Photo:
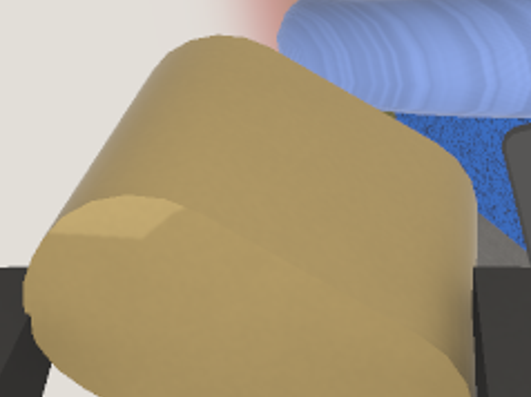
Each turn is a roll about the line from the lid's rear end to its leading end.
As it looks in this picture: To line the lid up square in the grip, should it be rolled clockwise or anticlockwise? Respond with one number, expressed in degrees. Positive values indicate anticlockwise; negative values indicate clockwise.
+31

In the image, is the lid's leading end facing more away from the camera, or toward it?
away
